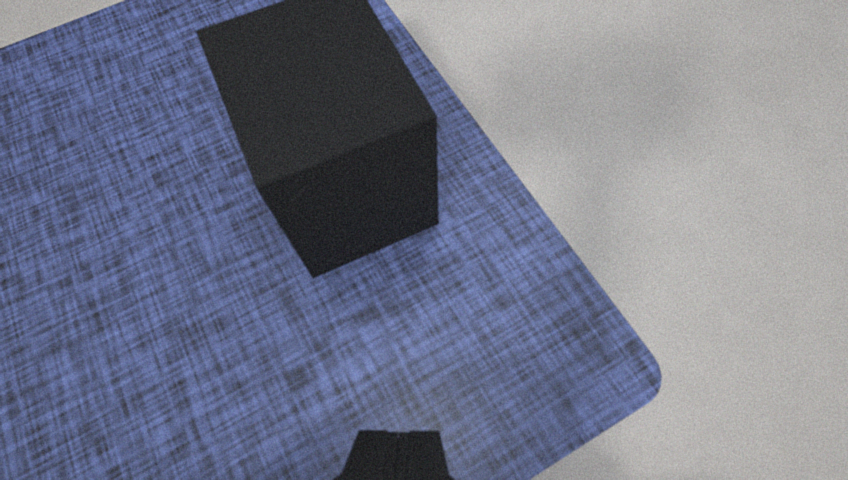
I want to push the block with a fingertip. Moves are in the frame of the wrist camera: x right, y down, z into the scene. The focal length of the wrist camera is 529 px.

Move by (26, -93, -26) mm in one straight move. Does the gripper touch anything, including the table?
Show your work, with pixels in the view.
Path of the gripper's tip: (400, 457) to (534, 9)
Height above the table: 7 mm to 69 mm
Nothing is in the way.
Answer: No

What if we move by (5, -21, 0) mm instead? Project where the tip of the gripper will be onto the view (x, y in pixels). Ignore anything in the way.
(422, 365)
